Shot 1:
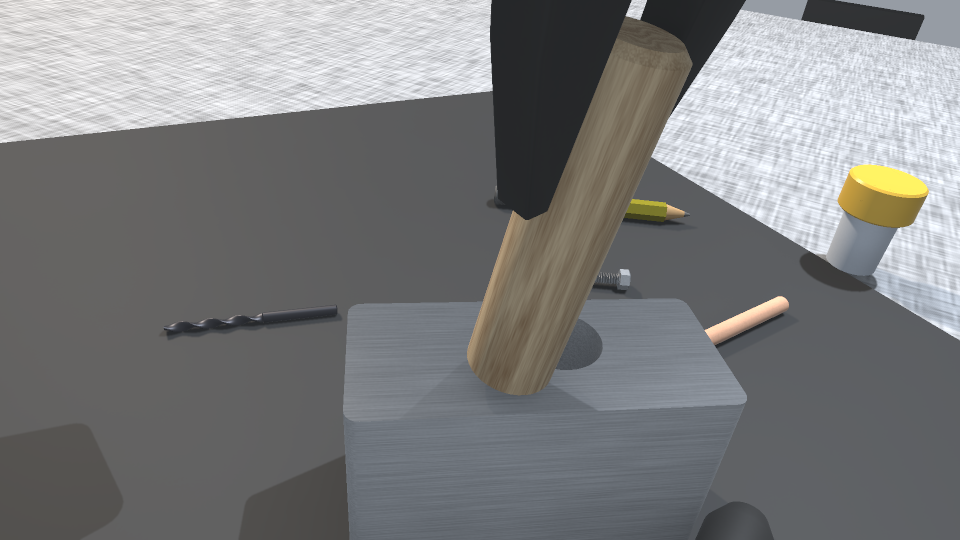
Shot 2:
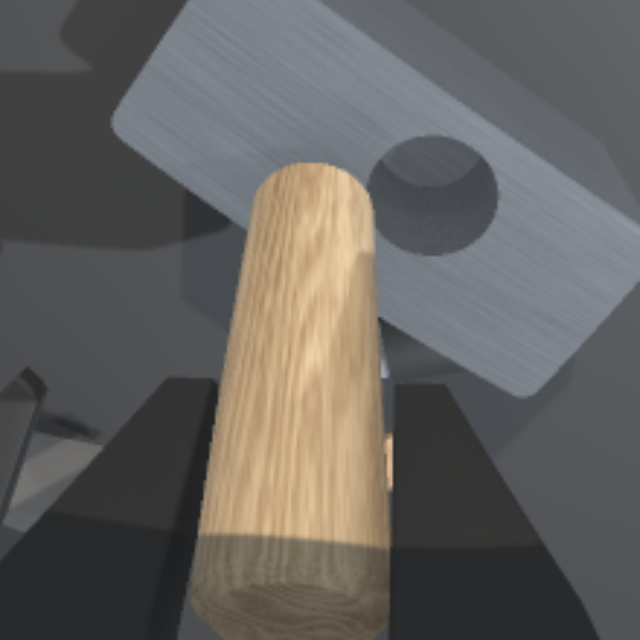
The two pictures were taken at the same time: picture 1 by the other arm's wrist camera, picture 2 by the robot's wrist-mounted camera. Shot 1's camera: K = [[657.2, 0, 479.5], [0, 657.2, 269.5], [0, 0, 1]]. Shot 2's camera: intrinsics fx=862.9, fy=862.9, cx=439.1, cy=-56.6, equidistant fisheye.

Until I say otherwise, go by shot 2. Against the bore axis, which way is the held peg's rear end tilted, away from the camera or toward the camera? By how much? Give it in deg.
8° away
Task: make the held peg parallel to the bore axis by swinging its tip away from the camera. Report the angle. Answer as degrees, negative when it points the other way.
+8
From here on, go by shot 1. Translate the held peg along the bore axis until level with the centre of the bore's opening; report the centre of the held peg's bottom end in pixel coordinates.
(506, 376)
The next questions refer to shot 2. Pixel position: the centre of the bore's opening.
(432, 197)
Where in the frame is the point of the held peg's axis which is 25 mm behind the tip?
(307, 299)
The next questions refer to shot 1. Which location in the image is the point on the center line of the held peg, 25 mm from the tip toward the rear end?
(539, 285)
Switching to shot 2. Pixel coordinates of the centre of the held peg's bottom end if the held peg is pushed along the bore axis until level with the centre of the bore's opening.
(315, 201)
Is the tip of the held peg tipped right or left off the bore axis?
Left
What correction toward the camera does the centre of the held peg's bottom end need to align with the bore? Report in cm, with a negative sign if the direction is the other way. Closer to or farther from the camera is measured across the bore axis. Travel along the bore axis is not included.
+0.4
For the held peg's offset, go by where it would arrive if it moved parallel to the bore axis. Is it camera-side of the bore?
No.
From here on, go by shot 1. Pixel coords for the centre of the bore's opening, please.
(558, 339)
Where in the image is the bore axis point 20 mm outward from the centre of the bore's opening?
(570, 274)
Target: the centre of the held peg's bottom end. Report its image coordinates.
(507, 367)
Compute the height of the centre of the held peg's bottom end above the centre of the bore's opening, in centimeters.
0.3
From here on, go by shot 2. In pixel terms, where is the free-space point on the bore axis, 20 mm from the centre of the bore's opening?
(433, 248)
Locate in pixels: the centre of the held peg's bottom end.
(313, 208)
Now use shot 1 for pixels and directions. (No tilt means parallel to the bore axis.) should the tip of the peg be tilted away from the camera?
no
